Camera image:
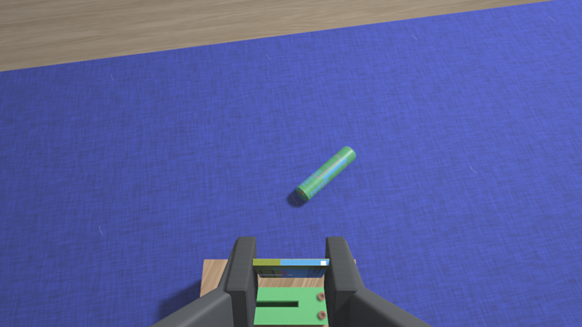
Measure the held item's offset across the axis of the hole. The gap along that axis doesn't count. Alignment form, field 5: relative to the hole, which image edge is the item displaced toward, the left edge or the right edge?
Right edge

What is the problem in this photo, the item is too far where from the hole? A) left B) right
B

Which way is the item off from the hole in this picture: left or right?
right

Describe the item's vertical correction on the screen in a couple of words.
Move it down

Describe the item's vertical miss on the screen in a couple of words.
Too far up

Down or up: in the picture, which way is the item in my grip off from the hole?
up
